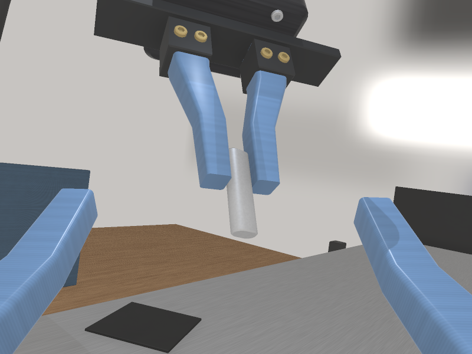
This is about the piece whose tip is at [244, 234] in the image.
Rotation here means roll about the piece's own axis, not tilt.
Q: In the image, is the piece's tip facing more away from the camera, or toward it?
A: Toward
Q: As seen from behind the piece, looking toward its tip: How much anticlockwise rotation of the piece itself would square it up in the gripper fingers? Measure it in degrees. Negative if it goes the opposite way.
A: -17
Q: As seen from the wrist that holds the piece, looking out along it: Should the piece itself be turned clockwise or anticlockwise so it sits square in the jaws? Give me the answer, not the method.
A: Clockwise
